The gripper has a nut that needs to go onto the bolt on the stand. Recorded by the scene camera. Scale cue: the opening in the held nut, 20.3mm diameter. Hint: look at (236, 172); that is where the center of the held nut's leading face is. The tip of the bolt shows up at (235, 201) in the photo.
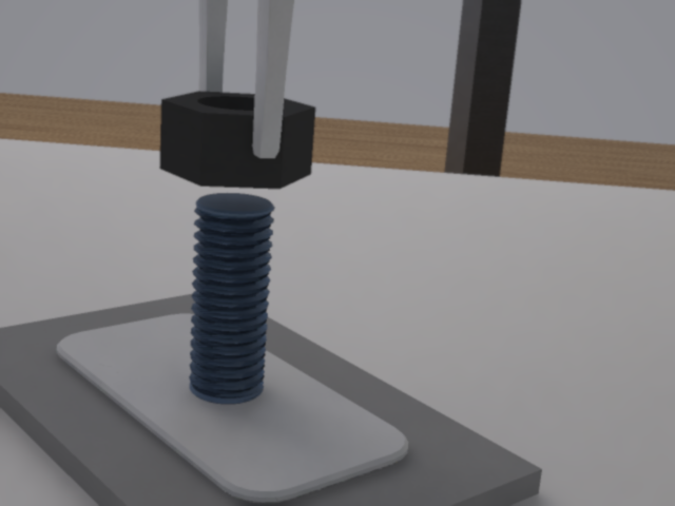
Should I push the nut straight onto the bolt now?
Yes. It's lined up and straight, so push it straight on.

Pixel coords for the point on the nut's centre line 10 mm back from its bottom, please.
(238, 131)

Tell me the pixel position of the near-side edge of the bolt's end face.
(234, 211)

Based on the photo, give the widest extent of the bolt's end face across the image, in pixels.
74

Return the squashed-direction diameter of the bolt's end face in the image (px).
18

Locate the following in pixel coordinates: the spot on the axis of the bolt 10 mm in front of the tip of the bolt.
(236, 162)

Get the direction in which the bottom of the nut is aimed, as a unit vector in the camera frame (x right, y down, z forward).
[-0.08, 0.95, 0.29]

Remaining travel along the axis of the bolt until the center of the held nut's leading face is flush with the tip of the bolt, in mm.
7.4 mm

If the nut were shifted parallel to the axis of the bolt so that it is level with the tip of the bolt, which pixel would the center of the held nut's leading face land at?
(234, 201)
